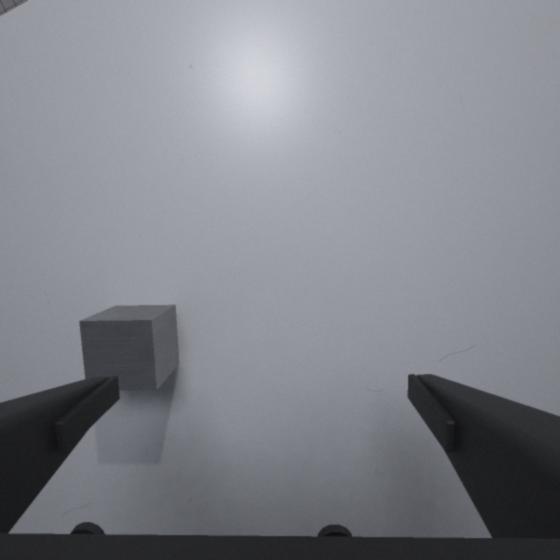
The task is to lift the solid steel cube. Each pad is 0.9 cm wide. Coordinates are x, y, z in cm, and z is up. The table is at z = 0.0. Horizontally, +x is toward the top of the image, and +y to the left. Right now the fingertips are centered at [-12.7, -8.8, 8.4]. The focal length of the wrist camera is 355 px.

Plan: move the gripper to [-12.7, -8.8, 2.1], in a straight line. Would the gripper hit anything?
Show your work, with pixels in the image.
Path of the gripper's tip: [261, 386] to [271, 335]
Height above the table: 8.4 cm to 2.1 cm
After 4.8 cm, a finger hits the solid steel cube at [153, 339].
Answer: Yes
